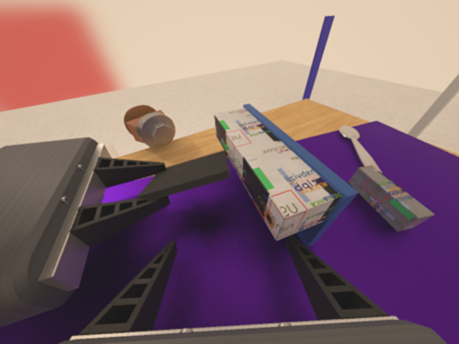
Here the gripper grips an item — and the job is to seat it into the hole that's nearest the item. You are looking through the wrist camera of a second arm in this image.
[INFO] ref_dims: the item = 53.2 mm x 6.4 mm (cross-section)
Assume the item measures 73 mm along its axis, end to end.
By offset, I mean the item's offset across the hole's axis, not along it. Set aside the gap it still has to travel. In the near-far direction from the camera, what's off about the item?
It's too near the camera.
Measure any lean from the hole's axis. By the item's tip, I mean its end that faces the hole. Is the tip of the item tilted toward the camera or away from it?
toward
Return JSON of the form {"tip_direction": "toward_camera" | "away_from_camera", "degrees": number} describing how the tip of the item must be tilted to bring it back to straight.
{"tip_direction": "away_from_camera", "degrees": 15}
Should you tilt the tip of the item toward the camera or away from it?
away
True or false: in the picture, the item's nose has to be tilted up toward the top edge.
False
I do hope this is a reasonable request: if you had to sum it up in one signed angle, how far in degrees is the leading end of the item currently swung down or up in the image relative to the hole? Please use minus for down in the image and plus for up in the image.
+2°
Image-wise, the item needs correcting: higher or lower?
Higher
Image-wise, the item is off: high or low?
Low
